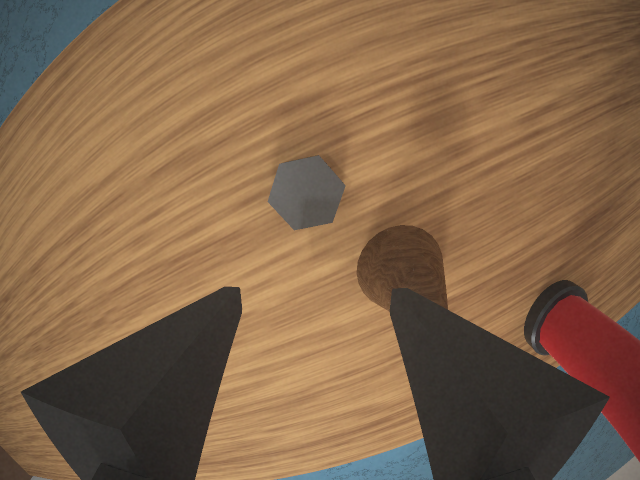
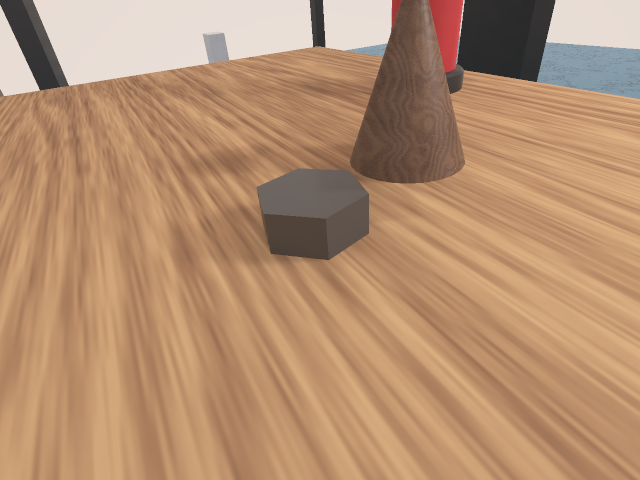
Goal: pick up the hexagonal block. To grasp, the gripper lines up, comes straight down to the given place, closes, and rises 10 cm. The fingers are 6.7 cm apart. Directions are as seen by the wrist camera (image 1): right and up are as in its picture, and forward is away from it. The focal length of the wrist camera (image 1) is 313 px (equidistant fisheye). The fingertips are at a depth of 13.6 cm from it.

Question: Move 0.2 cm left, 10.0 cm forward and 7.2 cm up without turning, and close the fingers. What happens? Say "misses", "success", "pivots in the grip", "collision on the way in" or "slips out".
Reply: success
